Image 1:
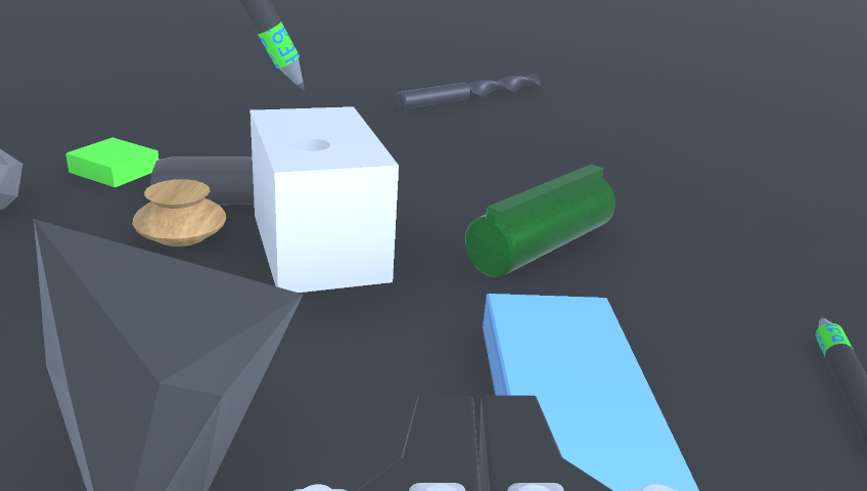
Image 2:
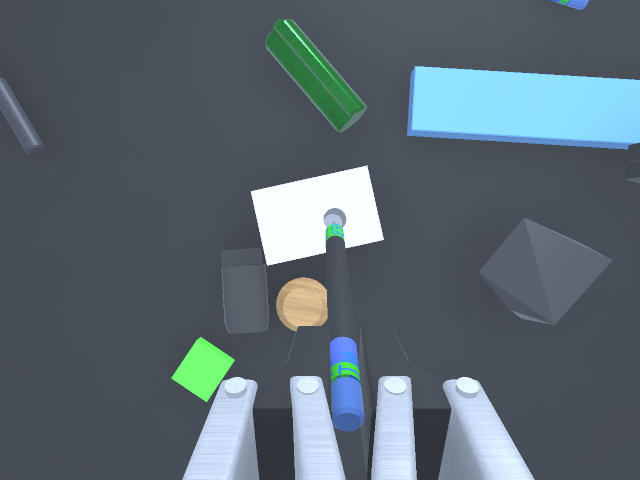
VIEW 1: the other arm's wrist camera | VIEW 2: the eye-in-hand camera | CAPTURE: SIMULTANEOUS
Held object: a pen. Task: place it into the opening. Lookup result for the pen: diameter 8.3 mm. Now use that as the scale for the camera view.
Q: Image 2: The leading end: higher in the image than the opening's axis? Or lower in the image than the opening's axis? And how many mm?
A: 2.8 mm lower
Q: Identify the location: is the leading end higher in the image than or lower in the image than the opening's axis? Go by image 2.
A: lower
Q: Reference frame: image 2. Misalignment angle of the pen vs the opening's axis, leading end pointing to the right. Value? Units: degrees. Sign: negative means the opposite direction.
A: 0
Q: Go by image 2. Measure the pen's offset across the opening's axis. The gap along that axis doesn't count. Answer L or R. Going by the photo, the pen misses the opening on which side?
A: L
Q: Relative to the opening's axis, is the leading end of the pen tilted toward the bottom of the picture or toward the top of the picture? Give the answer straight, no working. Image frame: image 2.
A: up
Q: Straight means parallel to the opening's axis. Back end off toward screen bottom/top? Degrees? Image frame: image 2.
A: Toward screen bottom, 28°
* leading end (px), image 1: (303, 90)
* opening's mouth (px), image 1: (312, 144)
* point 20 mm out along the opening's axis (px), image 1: (311, 86)
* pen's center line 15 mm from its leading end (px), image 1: (280, 47)
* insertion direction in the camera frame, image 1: [-0.07, 0.89, 0.46]
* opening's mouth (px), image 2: (334, 219)
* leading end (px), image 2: (333, 222)
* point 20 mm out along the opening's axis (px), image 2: (336, 216)
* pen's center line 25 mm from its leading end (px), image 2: (335, 247)
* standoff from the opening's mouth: 18.3 mm
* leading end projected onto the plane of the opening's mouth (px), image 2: (332, 224)
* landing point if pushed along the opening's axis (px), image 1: (303, 143)
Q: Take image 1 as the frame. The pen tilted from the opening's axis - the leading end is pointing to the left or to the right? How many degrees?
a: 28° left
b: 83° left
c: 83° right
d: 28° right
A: d
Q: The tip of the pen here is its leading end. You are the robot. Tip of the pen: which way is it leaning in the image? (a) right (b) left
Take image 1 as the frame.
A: a
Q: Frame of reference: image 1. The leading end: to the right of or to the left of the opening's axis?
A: left
